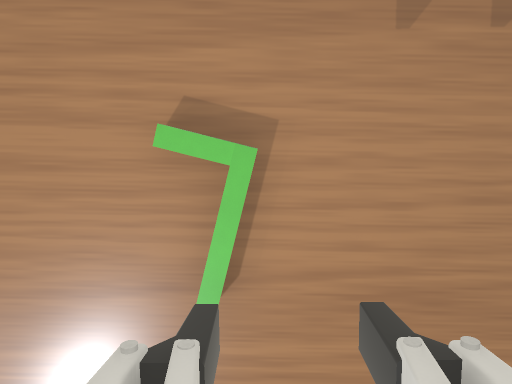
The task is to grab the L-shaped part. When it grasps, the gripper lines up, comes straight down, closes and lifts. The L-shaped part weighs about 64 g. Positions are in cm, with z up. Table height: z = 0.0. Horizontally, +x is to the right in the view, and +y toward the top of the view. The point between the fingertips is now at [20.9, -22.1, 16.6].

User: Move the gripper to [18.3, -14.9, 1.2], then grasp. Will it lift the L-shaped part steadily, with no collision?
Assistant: No.
